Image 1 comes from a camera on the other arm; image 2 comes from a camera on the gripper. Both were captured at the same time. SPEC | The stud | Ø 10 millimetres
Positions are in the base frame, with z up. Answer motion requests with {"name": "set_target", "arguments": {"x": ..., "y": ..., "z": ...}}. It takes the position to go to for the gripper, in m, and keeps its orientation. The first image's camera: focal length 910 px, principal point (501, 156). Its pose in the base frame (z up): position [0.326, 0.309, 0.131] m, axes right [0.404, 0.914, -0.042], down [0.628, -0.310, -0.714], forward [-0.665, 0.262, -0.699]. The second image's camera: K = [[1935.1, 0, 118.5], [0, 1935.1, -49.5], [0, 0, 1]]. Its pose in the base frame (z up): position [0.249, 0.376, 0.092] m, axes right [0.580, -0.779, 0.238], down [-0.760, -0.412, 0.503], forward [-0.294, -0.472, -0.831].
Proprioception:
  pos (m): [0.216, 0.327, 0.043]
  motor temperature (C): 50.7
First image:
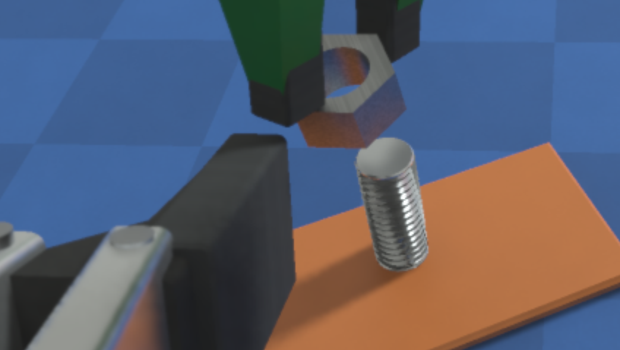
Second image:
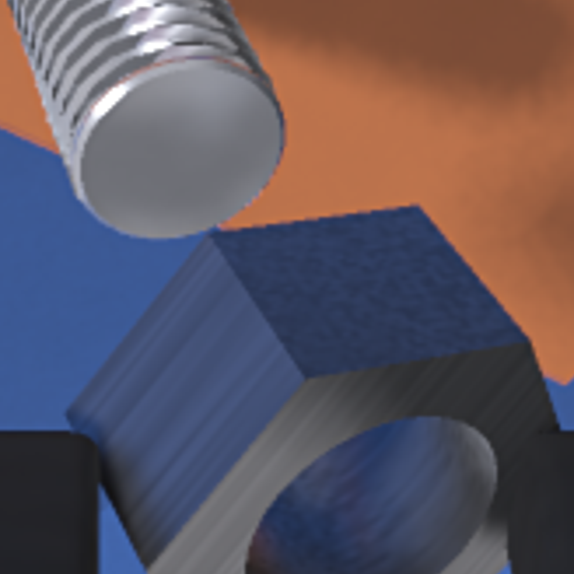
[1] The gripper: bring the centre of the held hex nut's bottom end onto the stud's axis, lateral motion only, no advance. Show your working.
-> Now at [0.216, 0.327, 0.043]
Move by [0.003, 0.003, 0.000]
x: 0.216 + 0.003 = 0.219
y: 0.327 + 0.003 = 0.330
z: 0.043 + 0.000 = 0.043
Final answer: {"name": "set_target", "arguments": {"x": 0.219, "y": 0.330, "z": 0.043}}
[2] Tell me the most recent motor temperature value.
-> 50.7 C
